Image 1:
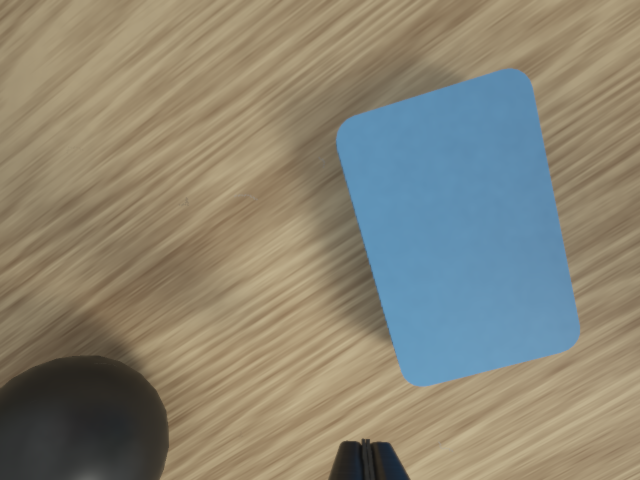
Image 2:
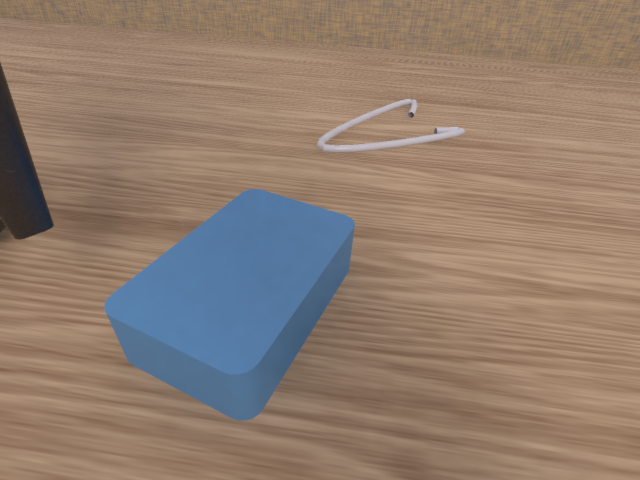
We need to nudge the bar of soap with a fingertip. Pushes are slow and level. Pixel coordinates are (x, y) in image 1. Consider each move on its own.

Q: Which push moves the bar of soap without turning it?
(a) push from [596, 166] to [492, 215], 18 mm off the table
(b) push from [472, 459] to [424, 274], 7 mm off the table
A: (a)
